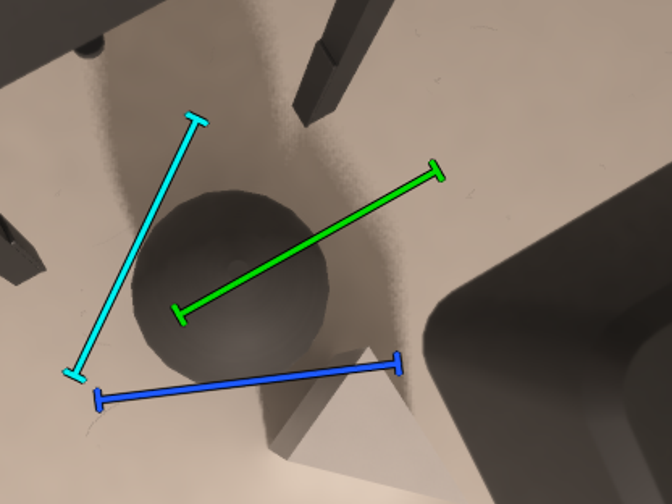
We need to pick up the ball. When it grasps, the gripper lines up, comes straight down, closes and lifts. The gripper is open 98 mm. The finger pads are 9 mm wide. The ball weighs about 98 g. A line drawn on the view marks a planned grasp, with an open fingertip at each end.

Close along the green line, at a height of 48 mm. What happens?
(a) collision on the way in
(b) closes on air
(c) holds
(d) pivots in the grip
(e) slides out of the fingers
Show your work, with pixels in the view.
Open fingertips: (179, 315) and (436, 170)
Way in: a finger hits the ball at (178, 313).
Answer: a
